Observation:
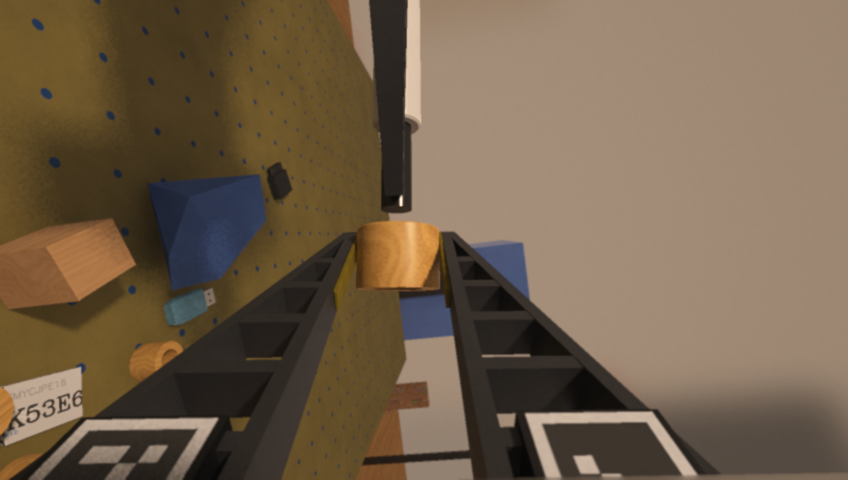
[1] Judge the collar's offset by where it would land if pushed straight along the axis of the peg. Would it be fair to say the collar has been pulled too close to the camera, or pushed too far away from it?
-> pushed
